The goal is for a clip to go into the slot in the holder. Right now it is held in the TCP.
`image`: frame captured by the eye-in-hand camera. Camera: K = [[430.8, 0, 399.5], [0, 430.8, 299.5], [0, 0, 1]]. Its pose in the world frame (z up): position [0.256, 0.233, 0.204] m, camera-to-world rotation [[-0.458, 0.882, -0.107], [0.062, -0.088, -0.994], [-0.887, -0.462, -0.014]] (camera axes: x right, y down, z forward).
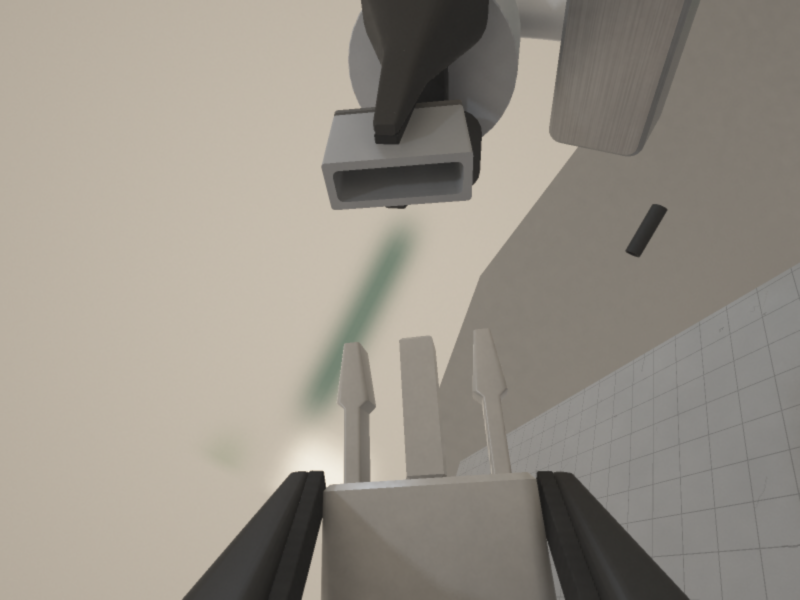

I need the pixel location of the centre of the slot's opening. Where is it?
(398, 182)
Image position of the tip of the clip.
(417, 342)
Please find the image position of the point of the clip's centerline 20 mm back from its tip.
(426, 458)
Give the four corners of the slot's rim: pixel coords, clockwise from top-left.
(331, 171), (463, 161), (462, 193), (338, 202)
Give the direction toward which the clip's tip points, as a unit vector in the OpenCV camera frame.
[-0.05, -0.91, 0.42]
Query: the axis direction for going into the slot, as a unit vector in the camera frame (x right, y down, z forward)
[0.01, -0.74, 0.68]
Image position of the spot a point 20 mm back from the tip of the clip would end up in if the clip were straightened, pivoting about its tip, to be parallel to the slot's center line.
(420, 448)
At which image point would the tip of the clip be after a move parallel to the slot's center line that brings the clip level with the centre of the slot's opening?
(414, 212)
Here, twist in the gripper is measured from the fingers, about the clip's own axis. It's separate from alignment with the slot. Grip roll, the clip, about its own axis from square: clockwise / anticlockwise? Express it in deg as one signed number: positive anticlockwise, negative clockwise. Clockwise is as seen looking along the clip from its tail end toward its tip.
6
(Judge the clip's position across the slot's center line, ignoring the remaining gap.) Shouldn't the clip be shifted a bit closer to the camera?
Yes
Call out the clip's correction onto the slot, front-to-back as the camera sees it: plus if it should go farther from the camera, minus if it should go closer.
-8.3 mm
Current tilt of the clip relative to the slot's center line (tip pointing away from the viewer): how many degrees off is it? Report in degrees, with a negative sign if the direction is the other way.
-18
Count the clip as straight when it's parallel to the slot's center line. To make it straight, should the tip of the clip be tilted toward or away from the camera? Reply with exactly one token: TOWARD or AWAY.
AWAY
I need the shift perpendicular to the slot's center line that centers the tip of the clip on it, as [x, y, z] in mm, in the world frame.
[-2.5, 6.2, 6.1]
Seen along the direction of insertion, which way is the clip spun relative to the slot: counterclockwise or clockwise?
It's spun counterclockwise.
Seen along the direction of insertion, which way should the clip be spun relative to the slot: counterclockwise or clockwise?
It should be spun clockwise.
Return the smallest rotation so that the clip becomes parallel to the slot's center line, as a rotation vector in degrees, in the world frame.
[10, -4, 15]
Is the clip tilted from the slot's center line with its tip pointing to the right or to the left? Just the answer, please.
Left
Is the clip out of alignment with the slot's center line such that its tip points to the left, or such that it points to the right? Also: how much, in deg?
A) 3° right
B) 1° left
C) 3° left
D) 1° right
C
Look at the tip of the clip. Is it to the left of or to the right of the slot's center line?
Right
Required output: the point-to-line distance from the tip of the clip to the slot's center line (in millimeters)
9.1
